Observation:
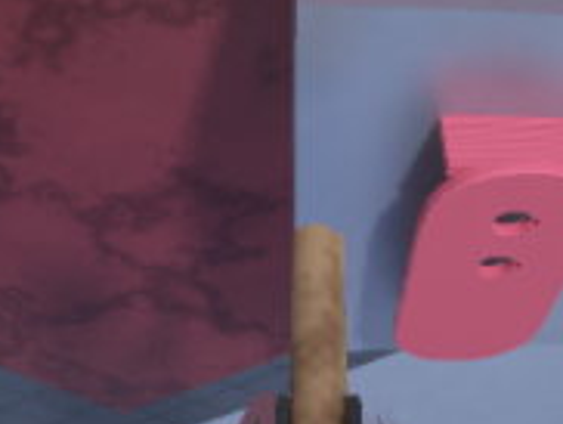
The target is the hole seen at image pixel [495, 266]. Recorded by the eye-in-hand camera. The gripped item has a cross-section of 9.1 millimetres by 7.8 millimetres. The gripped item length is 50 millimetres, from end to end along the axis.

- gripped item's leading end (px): (314, 235)
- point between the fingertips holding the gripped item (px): (318, 403)
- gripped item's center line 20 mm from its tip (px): (314, 337)
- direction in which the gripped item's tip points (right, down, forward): [0.00, -0.83, 0.56]
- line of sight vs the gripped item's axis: 56°
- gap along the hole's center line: 6.2 mm
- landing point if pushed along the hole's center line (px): (313, 207)
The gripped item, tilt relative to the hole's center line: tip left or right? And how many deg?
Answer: 1° right
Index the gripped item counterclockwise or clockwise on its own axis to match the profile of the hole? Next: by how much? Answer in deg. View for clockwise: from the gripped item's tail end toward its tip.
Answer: Unclear from this view: somewhere between 14° clockwise and 14° counterclockwise. A closer look or another angle would help.
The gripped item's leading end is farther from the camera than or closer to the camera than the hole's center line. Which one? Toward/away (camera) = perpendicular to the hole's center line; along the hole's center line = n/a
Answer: closer
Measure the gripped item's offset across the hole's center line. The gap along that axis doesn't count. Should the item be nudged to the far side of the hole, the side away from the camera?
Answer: Yes
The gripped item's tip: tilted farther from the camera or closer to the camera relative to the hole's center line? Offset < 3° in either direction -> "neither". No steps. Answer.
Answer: neither
